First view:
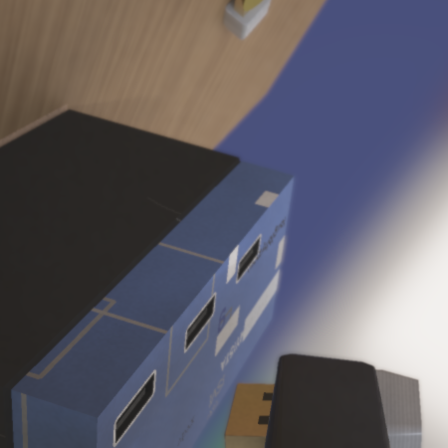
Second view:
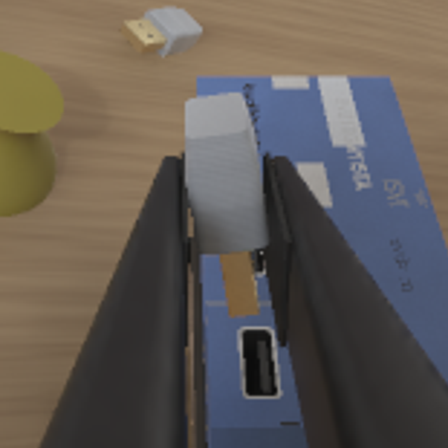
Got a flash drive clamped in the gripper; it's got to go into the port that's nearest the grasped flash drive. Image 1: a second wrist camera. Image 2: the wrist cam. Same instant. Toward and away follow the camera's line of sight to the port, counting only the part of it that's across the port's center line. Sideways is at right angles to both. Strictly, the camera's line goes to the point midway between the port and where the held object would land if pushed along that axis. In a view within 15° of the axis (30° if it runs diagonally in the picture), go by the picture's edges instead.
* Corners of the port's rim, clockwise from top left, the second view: x=241, y=330, x=270, y=330, x=277, y=396, x=246, y=396
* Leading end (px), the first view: x=231, y=418
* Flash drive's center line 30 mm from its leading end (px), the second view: x=214, y=114
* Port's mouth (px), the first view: x=135, y=406
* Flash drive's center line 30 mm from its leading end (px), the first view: x=418, y=422
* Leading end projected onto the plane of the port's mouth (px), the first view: x=138, y=388

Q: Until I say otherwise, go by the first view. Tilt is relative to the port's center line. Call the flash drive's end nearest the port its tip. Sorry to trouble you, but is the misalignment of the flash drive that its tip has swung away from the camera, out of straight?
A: No

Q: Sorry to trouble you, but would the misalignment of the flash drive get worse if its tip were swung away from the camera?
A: No
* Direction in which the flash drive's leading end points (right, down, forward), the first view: [-1.00, -0.03, -0.02]
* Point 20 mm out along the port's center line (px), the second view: x=266, y=277
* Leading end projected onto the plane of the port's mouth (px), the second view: x=238, y=357

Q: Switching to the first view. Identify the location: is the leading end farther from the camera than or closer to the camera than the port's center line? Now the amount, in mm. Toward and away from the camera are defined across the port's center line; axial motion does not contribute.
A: Closer, 1.9 mm
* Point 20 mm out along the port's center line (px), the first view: x=250, y=444

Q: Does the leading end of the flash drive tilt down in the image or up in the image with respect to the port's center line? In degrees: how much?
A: Down, 15.8°
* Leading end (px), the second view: x=242, y=291
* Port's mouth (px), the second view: x=258, y=362
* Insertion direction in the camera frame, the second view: [0.00, 0.82, 0.58]
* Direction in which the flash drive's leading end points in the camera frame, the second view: [0.16, 0.91, 0.37]
